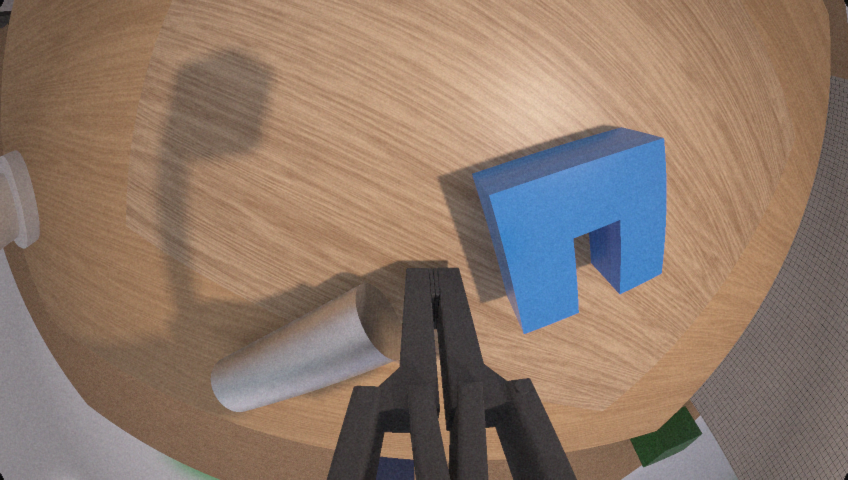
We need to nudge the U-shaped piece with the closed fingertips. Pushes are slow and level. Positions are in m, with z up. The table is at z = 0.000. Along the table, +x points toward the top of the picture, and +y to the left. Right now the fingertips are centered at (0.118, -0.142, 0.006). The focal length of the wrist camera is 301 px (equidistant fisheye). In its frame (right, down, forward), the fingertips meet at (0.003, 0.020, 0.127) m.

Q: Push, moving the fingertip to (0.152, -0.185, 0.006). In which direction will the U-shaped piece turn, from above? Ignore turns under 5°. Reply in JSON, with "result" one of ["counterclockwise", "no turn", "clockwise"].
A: {"result": "clockwise"}
